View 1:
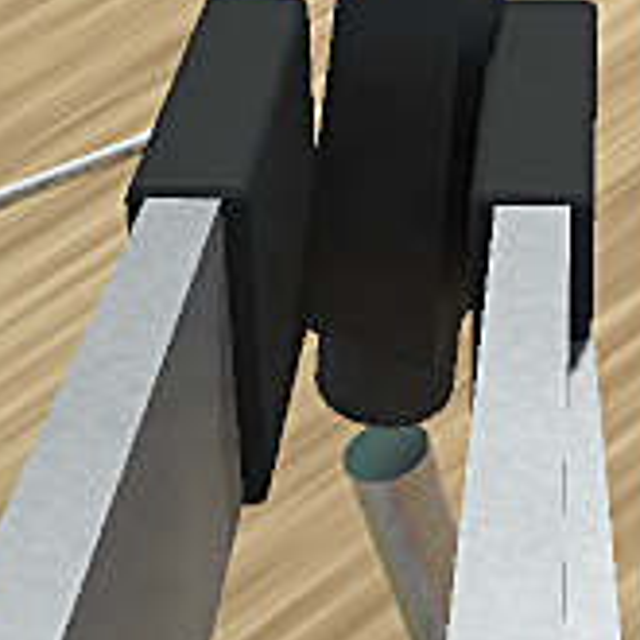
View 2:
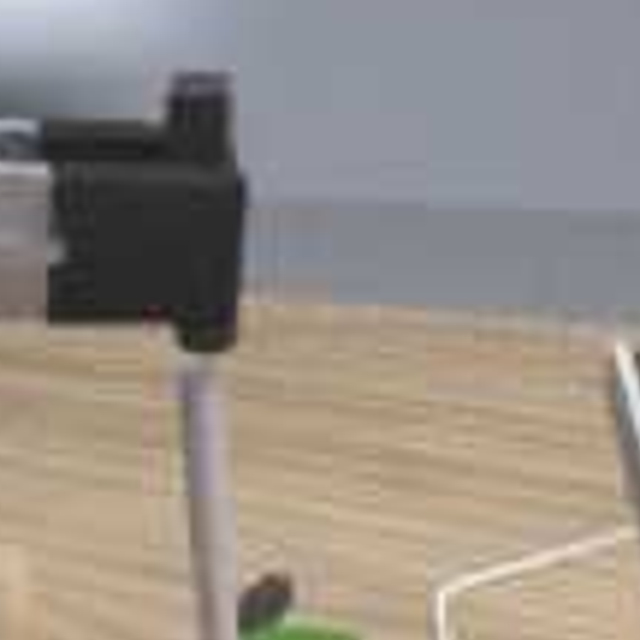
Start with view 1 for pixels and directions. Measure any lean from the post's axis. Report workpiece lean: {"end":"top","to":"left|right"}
{"end":"top","to":"right"}

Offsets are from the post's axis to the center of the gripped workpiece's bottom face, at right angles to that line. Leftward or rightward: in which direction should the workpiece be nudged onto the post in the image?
Leftward

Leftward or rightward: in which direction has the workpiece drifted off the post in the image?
Rightward

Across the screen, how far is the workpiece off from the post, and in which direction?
1.8 mm to the right

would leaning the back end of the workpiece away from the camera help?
yes

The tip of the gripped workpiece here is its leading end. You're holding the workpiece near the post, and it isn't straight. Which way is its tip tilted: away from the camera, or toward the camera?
away

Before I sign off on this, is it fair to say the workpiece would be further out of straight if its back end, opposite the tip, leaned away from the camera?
No

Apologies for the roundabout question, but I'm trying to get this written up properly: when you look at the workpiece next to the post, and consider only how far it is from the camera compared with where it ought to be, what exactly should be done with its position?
Move it closer to the camera

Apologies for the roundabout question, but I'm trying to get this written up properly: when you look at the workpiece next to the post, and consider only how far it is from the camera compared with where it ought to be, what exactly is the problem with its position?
It's too far from the camera

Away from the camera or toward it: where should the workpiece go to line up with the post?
Toward it
